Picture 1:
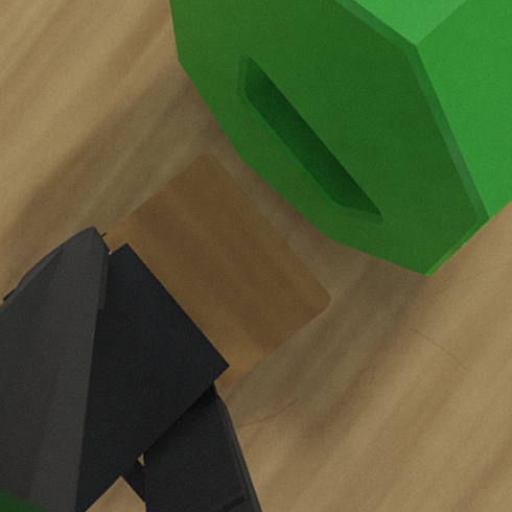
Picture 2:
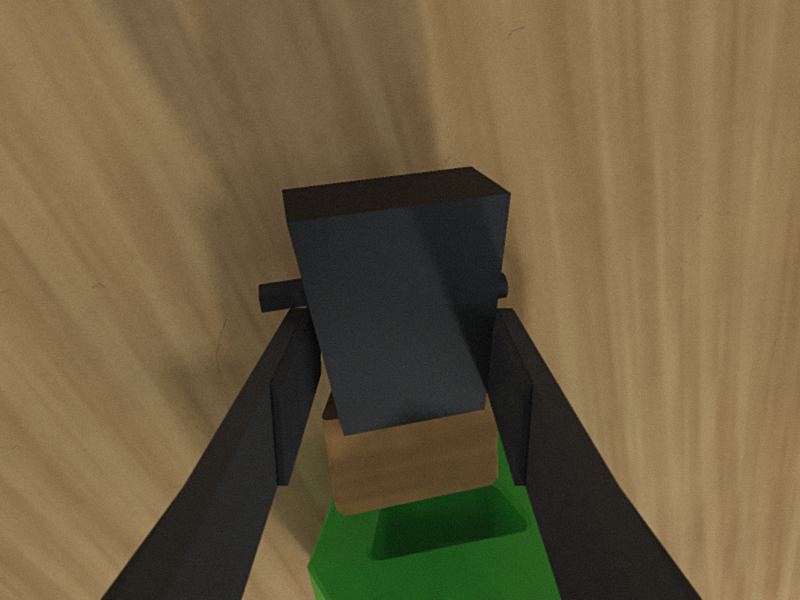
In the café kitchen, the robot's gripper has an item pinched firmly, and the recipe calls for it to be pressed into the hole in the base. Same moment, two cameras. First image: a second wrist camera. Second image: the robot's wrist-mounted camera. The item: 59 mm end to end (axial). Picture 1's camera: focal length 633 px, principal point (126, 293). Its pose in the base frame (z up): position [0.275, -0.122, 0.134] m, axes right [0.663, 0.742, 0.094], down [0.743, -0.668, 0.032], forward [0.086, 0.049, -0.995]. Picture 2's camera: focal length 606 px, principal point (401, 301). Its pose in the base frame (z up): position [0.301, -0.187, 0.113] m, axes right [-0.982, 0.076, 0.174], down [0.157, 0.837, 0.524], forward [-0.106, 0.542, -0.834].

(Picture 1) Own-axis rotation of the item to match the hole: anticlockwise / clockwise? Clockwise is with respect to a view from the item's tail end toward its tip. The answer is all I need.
clockwise

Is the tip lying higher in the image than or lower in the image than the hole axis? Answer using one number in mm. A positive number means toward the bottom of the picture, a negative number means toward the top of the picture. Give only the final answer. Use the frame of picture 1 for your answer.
6.0

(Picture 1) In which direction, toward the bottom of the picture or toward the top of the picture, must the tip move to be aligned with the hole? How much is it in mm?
up, 6.0 mm

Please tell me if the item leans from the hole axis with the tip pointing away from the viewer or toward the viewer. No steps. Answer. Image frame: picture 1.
toward

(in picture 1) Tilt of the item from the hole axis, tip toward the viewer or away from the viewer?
toward
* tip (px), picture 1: (265, 226)
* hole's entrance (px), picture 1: (300, 146)
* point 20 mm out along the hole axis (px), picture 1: (212, 225)
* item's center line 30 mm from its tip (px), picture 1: (128, 340)
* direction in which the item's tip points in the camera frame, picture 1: [0.76, -0.64, -0.07]
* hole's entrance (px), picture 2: (444, 515)
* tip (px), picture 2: (413, 479)
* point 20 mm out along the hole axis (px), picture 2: (440, 449)
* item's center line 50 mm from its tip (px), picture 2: (393, 244)
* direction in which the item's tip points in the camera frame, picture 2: [0.07, 0.90, 0.43]
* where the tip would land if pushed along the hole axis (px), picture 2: (417, 522)
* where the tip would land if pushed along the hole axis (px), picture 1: (324, 173)

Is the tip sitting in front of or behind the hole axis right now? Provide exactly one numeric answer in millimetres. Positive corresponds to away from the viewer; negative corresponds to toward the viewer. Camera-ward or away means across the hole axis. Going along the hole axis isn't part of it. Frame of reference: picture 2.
-1.3

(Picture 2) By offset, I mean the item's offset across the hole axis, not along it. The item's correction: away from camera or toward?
Away from the camera.

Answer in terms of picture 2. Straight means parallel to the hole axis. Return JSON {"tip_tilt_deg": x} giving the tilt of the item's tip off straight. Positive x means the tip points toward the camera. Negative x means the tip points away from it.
{"tip_tilt_deg": 7.3}
